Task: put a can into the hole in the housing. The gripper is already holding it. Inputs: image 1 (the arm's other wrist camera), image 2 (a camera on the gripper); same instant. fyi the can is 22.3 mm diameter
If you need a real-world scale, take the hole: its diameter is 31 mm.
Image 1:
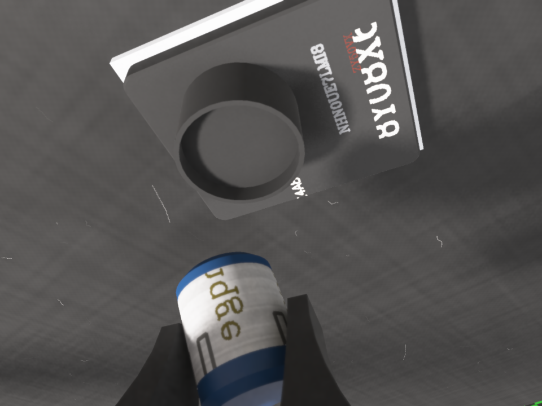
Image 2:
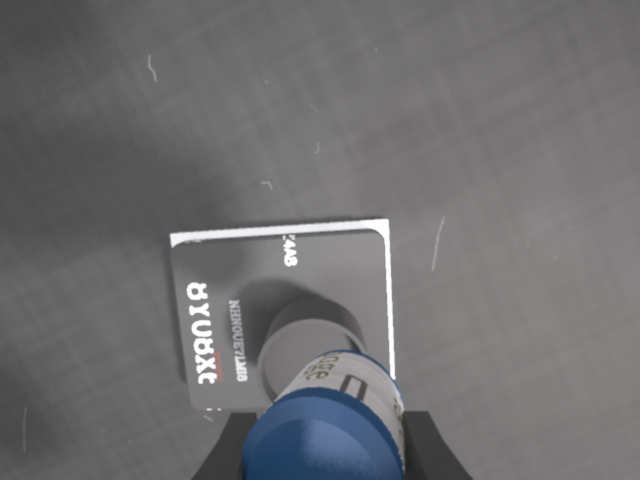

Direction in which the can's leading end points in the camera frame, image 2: [0.25, 0.07, 0.97]
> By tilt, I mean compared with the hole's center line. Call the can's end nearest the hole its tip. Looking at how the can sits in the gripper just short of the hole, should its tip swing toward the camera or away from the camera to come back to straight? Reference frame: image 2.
Its tip should swing 13° toward the camera.
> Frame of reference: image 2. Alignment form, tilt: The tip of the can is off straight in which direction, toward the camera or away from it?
The tip is off straight by 13° away from the camera.
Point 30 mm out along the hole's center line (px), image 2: (309, 454)
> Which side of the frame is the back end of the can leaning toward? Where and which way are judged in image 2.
Left
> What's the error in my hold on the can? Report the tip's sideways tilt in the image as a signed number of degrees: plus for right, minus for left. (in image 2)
13°
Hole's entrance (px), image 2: (313, 373)
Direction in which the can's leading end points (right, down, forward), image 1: [-0.32, -0.75, 0.57]
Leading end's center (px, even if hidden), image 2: (348, 402)
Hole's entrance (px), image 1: (239, 157)
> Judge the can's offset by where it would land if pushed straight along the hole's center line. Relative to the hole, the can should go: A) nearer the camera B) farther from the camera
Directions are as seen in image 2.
B
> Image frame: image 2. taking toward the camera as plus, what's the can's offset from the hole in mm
+10 mm
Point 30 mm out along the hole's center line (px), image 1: (239, 247)
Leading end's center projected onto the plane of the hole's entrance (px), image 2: (341, 341)
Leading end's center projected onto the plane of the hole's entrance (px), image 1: (225, 192)
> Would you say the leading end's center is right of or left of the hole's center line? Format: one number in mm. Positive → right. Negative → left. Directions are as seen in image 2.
8
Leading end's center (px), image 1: (222, 274)
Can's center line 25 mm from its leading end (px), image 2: (319, 477)
